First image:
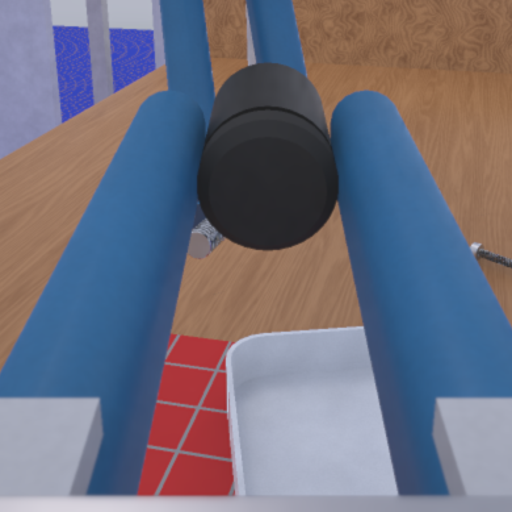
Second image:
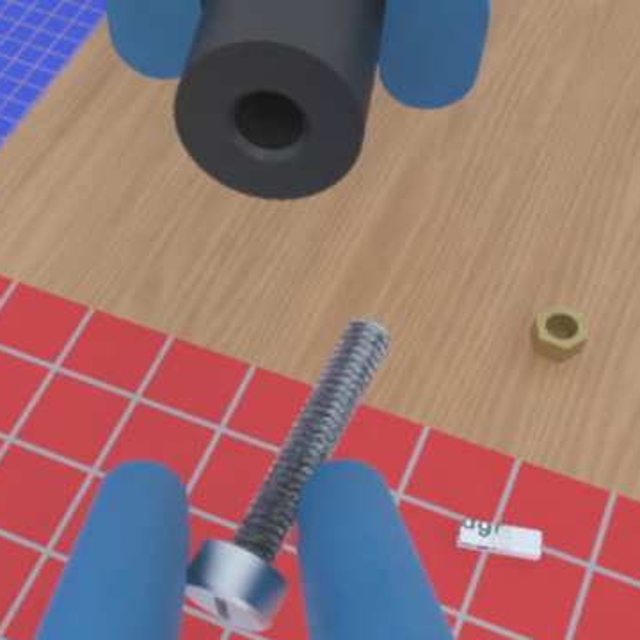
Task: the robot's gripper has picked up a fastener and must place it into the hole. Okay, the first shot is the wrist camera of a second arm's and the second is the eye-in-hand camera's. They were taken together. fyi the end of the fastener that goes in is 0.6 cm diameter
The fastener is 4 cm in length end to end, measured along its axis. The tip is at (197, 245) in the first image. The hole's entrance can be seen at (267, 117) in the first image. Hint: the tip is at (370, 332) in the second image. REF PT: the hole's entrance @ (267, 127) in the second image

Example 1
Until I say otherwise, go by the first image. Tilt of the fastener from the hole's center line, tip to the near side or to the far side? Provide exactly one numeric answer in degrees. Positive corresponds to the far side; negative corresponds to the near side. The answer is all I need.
-5
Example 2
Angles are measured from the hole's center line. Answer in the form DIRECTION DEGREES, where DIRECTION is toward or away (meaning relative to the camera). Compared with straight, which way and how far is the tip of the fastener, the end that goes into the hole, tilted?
toward 5
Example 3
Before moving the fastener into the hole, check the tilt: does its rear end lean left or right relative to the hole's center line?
Right
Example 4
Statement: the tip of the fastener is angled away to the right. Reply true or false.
false
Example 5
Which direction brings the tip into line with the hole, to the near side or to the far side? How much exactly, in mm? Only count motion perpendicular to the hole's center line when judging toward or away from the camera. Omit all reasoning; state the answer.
Near side, 28.8 mm
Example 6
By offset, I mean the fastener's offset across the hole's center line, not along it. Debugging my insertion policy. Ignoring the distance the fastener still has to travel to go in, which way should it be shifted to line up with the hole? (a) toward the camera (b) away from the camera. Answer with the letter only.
a
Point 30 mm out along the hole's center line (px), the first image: (267, 73)
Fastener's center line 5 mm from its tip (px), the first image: (206, 236)
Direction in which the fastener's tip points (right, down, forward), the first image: [-0.29, 0.20, -0.94]
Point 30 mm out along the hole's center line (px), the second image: (210, 354)
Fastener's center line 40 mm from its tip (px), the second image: (222, 608)
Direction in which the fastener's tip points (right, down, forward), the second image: [0.46, -0.83, 0.31]
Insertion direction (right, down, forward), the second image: [0.19, -0.86, 0.47]
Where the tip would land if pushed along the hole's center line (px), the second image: (373, 315)
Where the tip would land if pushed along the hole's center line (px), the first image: (195, 252)
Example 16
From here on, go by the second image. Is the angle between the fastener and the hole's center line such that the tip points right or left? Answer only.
Right
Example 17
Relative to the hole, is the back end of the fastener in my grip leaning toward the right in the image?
No
